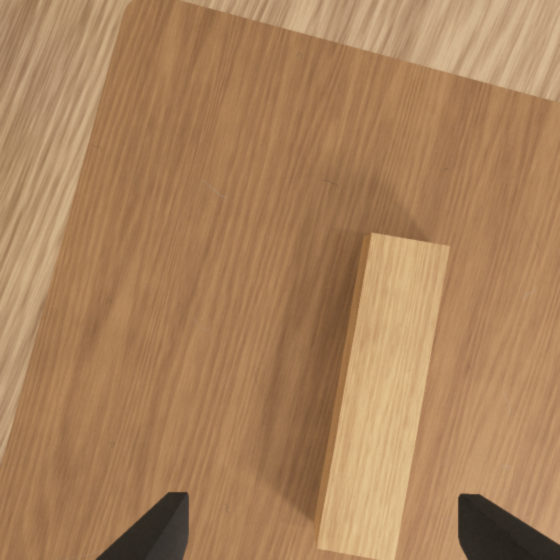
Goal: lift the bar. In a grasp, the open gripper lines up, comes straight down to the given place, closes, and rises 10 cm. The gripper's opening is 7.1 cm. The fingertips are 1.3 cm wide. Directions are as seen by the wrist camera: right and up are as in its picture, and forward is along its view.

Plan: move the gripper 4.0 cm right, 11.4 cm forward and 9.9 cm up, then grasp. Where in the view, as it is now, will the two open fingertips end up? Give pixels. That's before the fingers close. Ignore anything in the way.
[308, 213] and [438, 213]

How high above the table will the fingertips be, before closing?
1.2 cm

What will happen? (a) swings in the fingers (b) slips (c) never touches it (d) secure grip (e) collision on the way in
c

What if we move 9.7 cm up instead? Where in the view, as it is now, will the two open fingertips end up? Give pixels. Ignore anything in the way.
[188, 149] and [457, 148]
